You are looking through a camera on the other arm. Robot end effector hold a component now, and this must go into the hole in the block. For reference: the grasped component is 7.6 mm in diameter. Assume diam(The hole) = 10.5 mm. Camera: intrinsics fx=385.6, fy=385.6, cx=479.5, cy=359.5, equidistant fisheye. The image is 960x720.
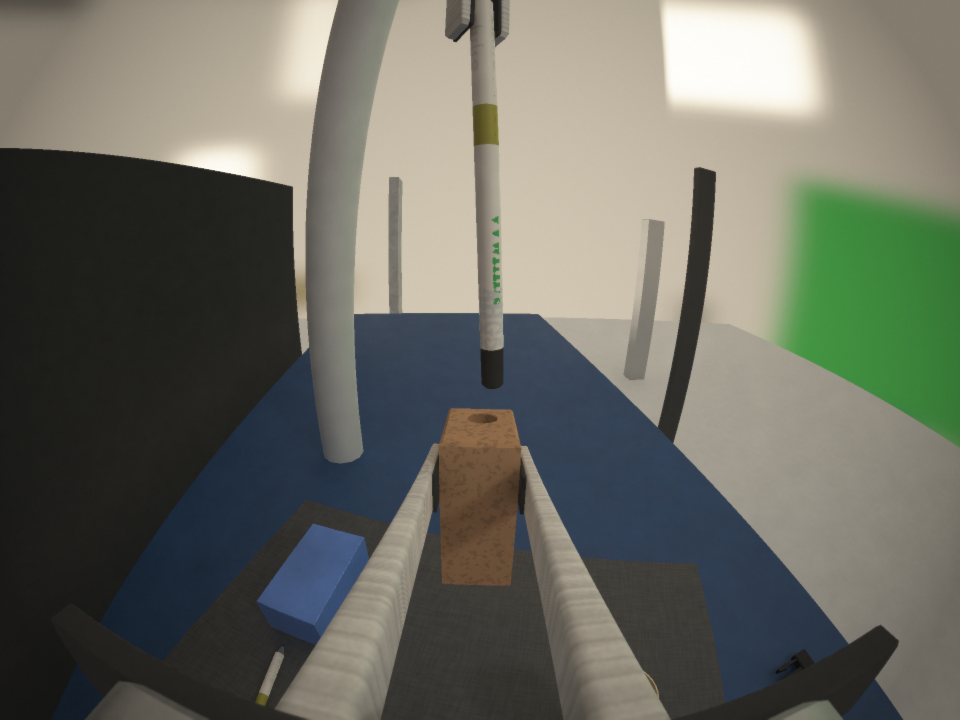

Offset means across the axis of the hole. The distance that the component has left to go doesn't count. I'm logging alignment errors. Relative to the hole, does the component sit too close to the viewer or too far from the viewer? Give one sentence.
It sits too far from the viewer.
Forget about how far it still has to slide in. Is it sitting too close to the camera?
No
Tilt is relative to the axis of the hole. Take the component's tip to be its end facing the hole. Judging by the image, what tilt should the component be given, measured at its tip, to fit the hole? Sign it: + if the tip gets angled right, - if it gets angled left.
-3°
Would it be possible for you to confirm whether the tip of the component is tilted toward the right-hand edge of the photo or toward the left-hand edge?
It is tilted toward the right-hand edge.
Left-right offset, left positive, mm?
-3.4 mm
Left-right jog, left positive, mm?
3.4 mm
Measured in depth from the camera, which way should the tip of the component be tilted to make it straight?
Toward the camera
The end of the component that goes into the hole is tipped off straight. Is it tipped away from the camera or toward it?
away
